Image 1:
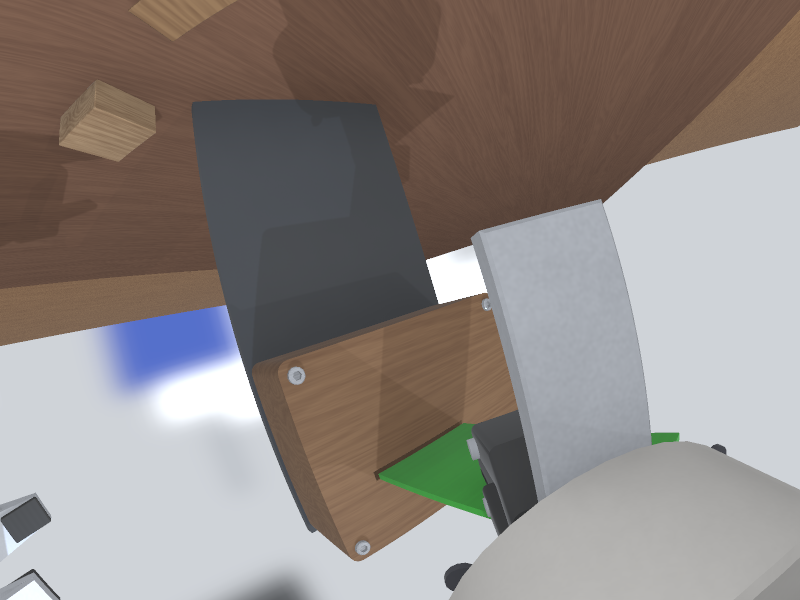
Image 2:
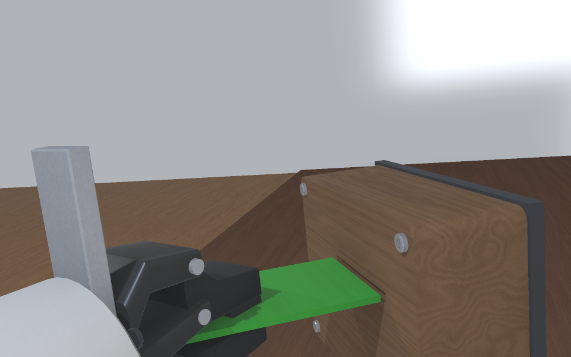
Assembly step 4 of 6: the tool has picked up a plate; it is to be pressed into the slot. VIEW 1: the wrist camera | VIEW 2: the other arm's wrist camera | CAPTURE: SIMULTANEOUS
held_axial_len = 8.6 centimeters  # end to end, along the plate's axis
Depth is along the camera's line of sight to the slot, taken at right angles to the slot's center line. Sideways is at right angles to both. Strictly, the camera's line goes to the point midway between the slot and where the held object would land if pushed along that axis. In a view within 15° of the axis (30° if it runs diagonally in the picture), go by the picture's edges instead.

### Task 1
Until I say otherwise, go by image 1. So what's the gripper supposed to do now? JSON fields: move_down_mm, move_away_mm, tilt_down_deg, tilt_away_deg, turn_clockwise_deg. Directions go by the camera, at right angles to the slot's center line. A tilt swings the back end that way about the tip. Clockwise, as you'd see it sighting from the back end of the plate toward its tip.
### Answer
{"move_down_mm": 0.0, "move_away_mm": -0.1, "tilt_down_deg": 0, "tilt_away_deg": 0, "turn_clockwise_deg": 0}
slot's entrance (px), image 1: (422, 449)
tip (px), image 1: (425, 449)
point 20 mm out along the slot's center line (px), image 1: (459, 456)
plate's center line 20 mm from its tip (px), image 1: (462, 457)
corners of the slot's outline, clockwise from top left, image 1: (374, 472), (461, 420), (463, 427), (377, 480)
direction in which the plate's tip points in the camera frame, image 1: [-0.57, 0.17, 0.80]
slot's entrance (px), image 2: (358, 276)
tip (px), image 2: (354, 277)
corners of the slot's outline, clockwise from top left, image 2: (335, 254), (385, 293), (386, 303), (336, 263)
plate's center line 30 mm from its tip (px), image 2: (274, 293)
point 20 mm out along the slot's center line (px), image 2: (305, 287)
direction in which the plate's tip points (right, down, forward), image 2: [0.96, -0.14, 0.25]
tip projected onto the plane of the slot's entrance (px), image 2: (358, 276)
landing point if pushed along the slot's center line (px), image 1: (422, 449)
